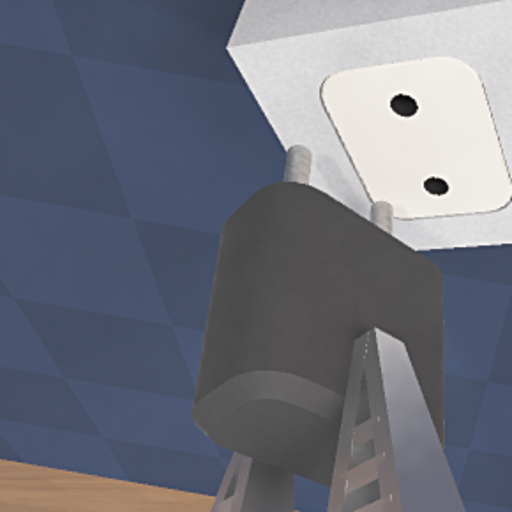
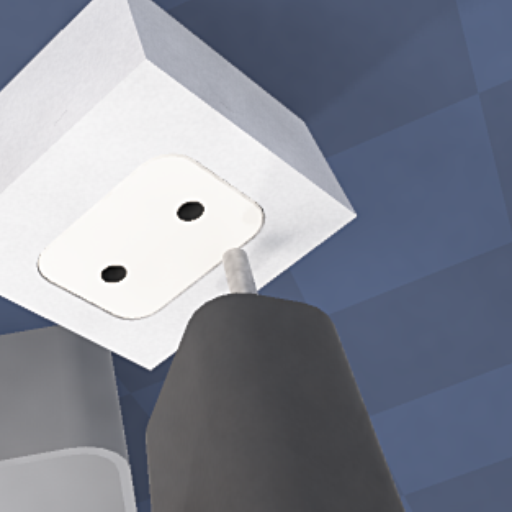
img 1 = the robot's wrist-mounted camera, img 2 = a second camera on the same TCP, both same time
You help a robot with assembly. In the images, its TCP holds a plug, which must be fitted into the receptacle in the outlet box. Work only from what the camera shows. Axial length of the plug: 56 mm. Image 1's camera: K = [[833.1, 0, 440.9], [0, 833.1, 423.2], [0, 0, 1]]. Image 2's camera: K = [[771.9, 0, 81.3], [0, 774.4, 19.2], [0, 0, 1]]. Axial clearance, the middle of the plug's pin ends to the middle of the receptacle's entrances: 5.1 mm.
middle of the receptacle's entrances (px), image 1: (421, 148)
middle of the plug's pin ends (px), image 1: (342, 180)
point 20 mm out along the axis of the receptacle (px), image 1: (401, 234)
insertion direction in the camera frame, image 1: [0.15, -0.88, 0.46]
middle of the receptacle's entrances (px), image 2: (151, 243)
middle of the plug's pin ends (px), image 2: (217, 296)
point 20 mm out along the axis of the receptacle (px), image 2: (176, 343)
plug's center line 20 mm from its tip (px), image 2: (238, 394)
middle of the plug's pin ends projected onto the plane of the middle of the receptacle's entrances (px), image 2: (210, 273)
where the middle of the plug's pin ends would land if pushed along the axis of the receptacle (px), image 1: (348, 160)
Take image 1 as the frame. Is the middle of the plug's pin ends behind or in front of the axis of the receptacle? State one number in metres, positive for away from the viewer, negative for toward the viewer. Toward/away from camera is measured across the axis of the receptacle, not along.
0.008
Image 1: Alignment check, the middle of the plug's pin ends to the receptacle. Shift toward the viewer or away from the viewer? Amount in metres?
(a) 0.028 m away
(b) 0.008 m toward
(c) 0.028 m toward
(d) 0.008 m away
b
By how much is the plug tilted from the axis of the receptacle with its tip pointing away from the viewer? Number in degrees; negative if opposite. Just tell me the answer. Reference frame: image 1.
4
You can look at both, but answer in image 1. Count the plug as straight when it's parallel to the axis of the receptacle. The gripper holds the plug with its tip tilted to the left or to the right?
The tip is tilted to the left.
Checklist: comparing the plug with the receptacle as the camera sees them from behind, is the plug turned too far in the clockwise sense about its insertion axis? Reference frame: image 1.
No
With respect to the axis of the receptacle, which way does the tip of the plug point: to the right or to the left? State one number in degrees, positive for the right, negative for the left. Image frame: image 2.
5
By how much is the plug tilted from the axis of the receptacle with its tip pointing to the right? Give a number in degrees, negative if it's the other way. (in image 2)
5
